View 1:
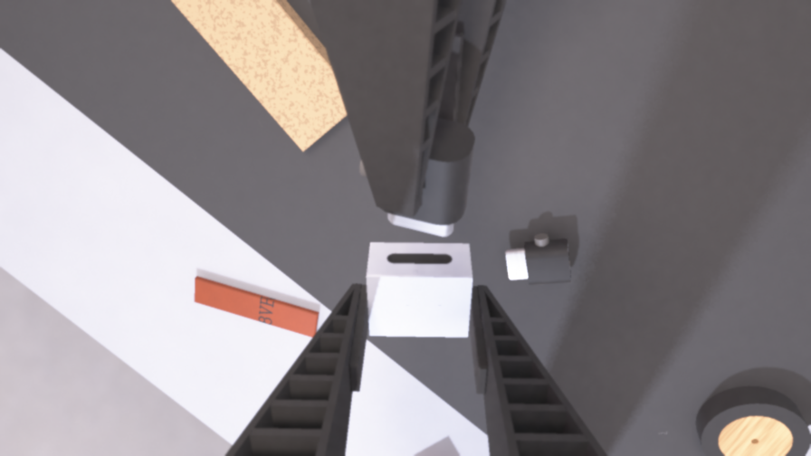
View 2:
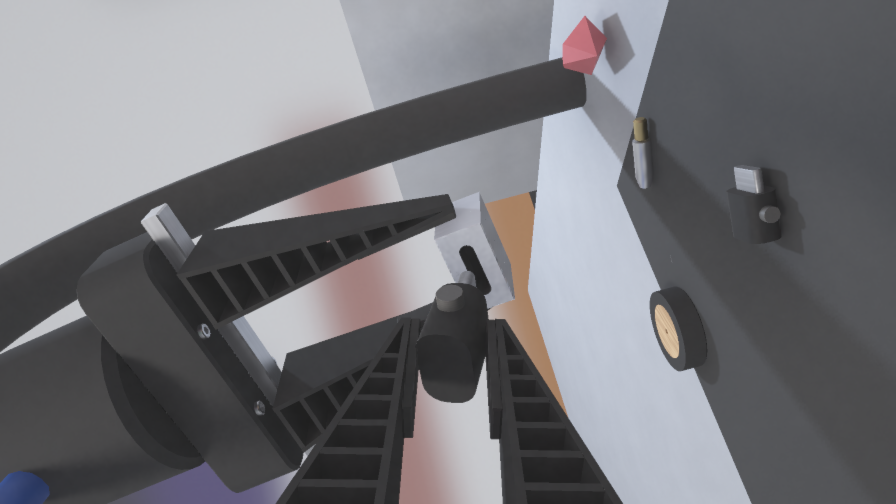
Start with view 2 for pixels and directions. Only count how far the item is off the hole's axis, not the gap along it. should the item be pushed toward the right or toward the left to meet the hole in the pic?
toward the right
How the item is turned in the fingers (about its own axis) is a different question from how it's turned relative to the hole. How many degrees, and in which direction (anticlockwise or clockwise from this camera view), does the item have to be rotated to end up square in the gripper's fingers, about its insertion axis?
8°, clockwise
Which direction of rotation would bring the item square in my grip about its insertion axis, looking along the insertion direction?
Clockwise
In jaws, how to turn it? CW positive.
+8°
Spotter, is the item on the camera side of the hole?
No
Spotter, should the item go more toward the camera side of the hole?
Yes
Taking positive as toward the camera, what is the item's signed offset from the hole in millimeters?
-0.7 mm
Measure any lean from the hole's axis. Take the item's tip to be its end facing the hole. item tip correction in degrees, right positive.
-12
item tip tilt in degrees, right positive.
12
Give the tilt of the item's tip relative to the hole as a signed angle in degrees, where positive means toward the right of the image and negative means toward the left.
+12°
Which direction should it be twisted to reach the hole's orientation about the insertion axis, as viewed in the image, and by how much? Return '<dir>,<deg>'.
counterclockwise,16
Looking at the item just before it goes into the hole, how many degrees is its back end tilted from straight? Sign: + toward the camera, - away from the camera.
-6°
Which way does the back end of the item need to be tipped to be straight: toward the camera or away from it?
The back end needs to be tipped toward the camera.
